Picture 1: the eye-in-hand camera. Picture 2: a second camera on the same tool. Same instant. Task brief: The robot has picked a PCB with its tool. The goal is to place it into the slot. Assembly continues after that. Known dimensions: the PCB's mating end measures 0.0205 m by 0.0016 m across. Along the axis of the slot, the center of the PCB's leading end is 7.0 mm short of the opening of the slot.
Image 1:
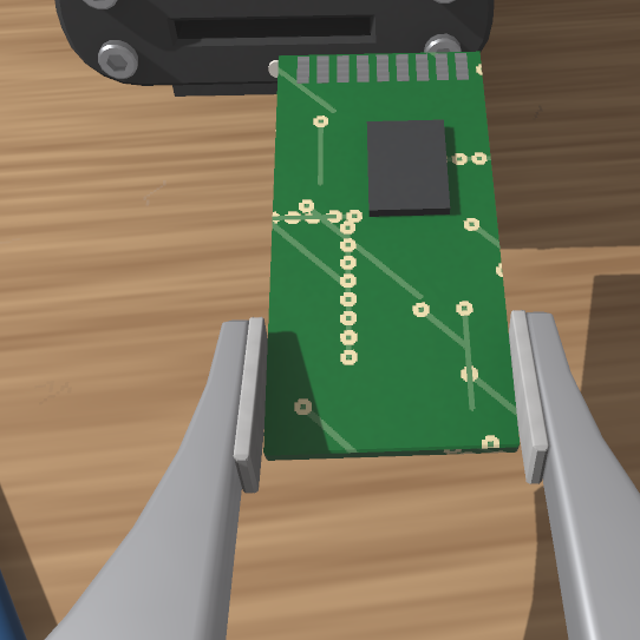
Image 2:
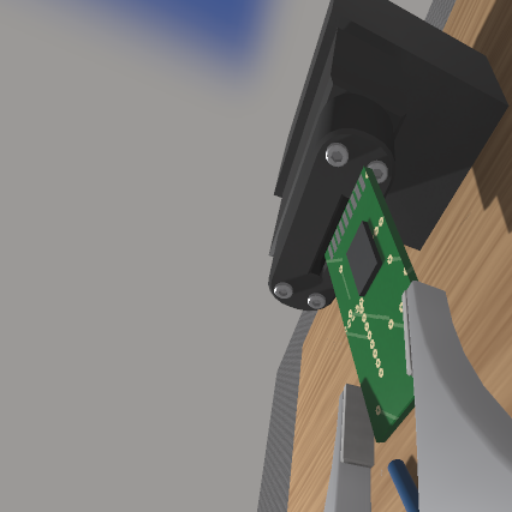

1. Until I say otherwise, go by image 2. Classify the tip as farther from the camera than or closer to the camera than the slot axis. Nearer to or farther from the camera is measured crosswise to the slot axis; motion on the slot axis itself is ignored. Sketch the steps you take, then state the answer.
Image 2: tip at (346, 214), slot at (330, 240)
Image 1: tip at (379, 58), slot at (273, 30)
Let g be the gap along the axis, d the offset away from image 2's camera, and s the offset to the right in image 2
s ≈ 2.8 mm
In image 2 it looks -5.1 mm out along the axis: 0.58 g + 0.82 d - 0.02 s = -5.1
In image 1 it looks 11.0 mm across the axis (right is positive): -0.86 d + 0.51 s = 11.0
Solving: g = 7.0 mm, d = -11.1 mm
=> closer
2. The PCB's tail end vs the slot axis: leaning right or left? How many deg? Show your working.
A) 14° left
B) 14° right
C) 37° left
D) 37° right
Tip at (346, 214)
30 mm back along its center line: (387, 335)
If it were straight, that would be at (339, 326)
The difference has a component of 48.9 px right
At about 6.61 px/mm, that's 48.9 / 6.61 = 7.4 mm
Its tail end leans asin(7.4 / 30) = 14° that way, so its tip points left
=> B
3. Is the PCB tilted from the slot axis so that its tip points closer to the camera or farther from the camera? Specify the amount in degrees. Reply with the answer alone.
closer, 4°
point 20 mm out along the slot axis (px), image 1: (258, 138)
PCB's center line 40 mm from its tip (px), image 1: (391, 417)
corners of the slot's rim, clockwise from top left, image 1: (173, 23), (369, 19), (370, 38), (177, 41)
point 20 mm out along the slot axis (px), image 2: (324, 303)
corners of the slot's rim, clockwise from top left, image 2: (343, 197), (353, 201), (319, 277), (310, 274)
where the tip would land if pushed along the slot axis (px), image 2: (347, 194)
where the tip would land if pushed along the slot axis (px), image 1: (378, 24)
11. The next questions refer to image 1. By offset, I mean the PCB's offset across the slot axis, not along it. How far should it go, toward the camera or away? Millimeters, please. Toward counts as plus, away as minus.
-1.9 mm
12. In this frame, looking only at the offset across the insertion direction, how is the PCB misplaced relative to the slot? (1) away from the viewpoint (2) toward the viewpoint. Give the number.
2
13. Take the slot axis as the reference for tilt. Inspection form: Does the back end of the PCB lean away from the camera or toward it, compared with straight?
The back end leans 15° away from the camera.
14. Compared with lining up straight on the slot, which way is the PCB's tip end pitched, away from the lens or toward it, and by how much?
Toward the lens, 15°
